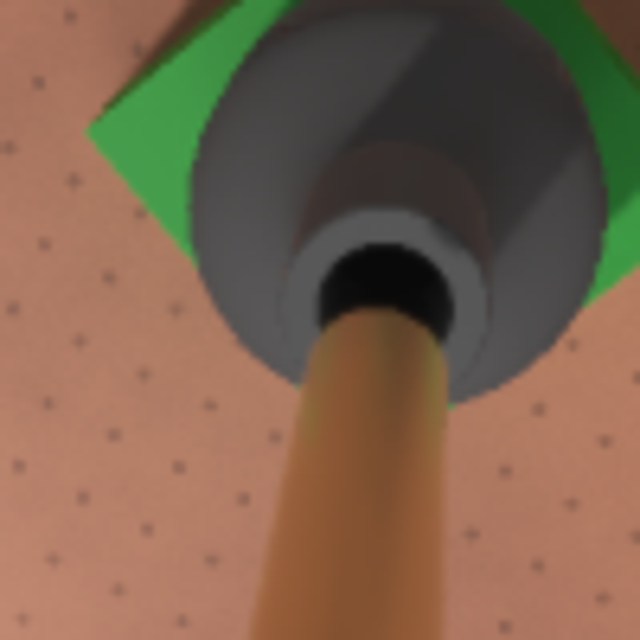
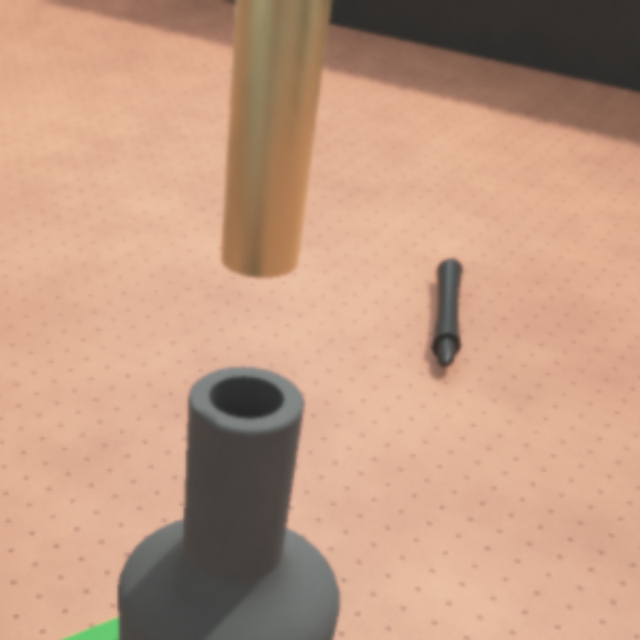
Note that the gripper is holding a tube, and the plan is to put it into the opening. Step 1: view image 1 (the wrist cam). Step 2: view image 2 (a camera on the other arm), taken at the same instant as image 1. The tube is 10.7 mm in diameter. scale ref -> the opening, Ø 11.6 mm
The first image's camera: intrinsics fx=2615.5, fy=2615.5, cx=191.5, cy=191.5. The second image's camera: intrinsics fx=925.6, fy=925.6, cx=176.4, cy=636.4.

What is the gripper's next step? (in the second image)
It's lined up and straight, so slide it straight in.

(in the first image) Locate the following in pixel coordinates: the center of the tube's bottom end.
x=376, y=377

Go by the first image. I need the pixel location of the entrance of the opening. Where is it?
x=384, y=309

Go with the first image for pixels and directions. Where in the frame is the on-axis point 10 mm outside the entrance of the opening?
x=381, y=339

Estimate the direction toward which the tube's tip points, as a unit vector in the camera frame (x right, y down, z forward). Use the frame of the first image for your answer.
[0.10, -0.19, 0.98]

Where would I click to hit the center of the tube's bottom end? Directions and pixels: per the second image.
x=259, y=259

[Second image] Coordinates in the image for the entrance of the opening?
x=246, y=396

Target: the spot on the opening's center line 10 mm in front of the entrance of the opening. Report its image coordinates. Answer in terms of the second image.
x=252, y=337

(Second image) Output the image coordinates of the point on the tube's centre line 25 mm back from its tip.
x=278, y=49

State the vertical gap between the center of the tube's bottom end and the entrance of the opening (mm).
21.7 mm

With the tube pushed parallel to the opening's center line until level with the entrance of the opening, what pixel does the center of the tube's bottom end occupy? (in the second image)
x=246, y=396

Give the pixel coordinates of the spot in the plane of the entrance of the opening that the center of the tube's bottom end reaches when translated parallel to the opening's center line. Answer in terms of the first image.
x=384, y=310
